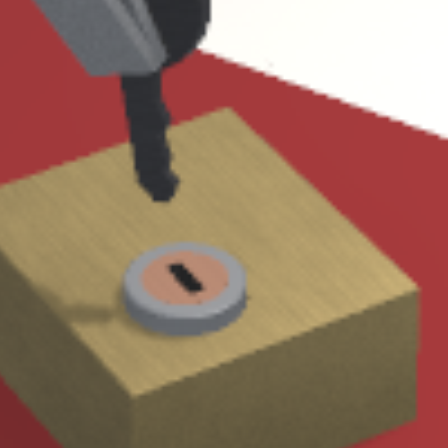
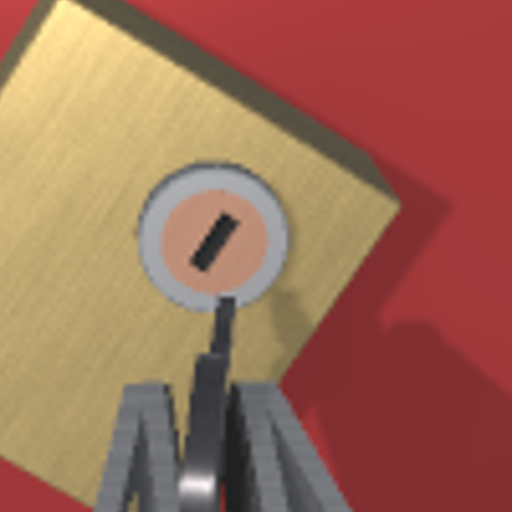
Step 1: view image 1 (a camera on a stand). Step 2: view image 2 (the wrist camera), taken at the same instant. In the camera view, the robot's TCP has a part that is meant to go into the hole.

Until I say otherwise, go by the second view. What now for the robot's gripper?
Tilt the part's back end 12° right and 11° closer to the camera, pivoting on its leading end. Turn it 31° clockwise, as seen from its back end. Shift the part 3.1 mm closer to the camera. Then guide it straight in.

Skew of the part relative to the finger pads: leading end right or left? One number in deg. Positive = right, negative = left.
12
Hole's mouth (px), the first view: x=185, y=278
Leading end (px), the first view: x=164, y=199
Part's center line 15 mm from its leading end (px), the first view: x=148, y=105
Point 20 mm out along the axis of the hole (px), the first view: x=183, y=169
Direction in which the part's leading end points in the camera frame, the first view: [0.16, 0.92, 0.35]
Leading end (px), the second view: x=226, y=304
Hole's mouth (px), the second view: x=214, y=242
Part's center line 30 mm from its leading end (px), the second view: x=205, y=464
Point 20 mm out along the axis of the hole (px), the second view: x=228, y=295
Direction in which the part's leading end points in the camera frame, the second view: [0.23, -0.54, 0.81]
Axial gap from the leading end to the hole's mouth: 13.8 mm
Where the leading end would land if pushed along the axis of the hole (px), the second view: x=216, y=267
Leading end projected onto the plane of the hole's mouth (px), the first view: x=165, y=273

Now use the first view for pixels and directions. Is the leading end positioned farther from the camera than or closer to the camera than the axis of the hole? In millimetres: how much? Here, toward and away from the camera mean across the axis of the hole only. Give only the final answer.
Farther, 1.1 mm
